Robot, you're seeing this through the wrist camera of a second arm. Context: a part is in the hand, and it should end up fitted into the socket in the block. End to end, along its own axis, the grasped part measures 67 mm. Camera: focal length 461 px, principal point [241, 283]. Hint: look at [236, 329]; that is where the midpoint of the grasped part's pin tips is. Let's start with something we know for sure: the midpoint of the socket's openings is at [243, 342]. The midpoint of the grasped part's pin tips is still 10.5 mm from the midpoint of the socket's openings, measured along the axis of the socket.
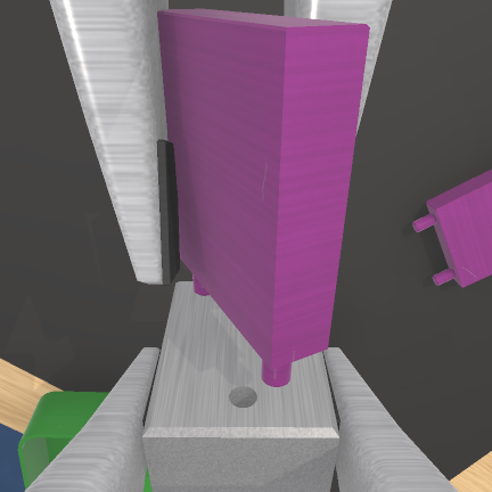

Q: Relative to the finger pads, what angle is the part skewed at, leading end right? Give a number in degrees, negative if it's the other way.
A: 0
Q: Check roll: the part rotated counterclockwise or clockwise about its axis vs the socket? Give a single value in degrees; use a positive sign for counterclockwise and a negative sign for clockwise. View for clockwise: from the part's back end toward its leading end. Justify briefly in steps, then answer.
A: Across its leading end, its midline runs from [224, 332] to [247, 325]
Matched to the socket, that would run from [223, 329] to [248, 329]
So it's rolled about 28° counterclockwise
So: 28
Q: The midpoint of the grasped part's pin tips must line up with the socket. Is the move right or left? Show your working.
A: Leading end at [236, 329], socket at [243, 342]
Gap along the axis ≈ 10.5 mm
Pushed straight in, it lands at [236, 360]
Its miss has a component of 7.0 px left
Scale that way ≈ 3.74 px/mm
Offset = 7.0 / 3.74 = 1.9 mm
So: Right
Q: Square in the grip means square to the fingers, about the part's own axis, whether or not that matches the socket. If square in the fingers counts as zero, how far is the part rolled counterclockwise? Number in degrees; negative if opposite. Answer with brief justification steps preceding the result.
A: Across its leading end, its midline runs from [224, 332] to [247, 325]
Square in the fingers, that would run from [223, 329] to [248, 329]
So it's rolled about 28° counterclockwise
So: 28
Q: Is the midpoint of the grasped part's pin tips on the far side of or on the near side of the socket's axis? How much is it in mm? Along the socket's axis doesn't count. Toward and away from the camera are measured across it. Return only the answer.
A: 6.7 mm to the near side
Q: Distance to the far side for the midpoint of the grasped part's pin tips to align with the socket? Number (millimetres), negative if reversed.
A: 6.7
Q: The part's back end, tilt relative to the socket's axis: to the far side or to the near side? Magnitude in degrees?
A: 1° to the far side
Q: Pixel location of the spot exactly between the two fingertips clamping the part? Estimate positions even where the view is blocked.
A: [225, 277]
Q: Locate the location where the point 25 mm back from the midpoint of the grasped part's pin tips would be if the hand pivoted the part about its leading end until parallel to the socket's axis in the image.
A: [235, 240]
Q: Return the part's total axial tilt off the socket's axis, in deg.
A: 1
